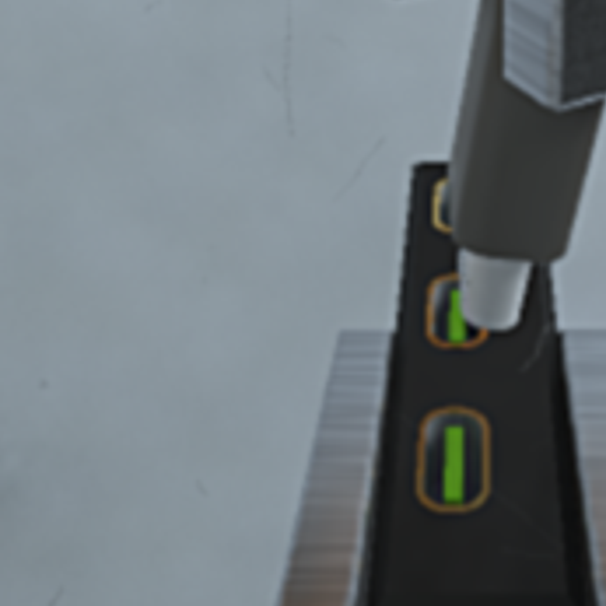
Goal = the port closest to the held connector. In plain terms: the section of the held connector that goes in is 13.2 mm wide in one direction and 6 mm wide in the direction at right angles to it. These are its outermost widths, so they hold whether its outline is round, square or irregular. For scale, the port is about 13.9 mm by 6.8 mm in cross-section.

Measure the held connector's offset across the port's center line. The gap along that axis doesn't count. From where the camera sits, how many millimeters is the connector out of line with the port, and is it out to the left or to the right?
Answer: 4 mm, to the right
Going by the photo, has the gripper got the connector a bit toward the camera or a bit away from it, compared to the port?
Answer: A bit away from the camera, 5 mm.
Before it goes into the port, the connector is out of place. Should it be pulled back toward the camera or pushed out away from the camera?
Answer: Pulled back
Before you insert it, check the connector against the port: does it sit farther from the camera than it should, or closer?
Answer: Farther
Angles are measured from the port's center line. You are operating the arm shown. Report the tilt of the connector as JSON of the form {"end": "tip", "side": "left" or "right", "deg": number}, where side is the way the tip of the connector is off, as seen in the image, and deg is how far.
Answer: {"end": "tip", "side": "left", "deg": 10}
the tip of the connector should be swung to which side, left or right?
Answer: right
